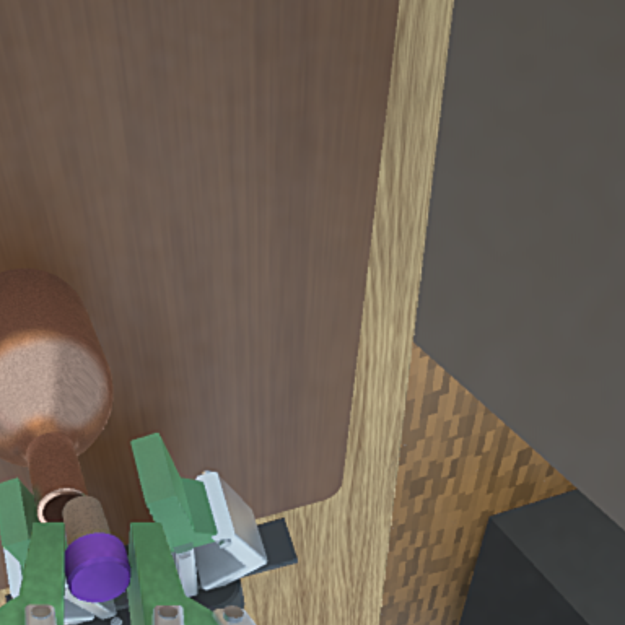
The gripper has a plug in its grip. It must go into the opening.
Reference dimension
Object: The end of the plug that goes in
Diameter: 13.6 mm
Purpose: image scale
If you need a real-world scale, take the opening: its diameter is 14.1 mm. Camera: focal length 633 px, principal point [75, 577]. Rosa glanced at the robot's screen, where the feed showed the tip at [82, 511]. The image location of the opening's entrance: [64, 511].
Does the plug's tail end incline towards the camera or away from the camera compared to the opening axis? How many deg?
0 degrees

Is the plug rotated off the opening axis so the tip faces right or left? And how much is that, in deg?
0 degrees

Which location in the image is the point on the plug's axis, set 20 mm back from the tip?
[93, 554]

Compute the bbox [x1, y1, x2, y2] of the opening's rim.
[42, 493, 85, 527]

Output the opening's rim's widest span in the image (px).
44

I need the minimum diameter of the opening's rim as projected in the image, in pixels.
33

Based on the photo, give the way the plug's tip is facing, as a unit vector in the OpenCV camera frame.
[-0.16, -0.72, 0.68]

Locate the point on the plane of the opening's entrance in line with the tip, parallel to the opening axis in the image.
[81, 508]

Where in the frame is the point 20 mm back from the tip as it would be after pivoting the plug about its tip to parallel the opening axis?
[93, 554]
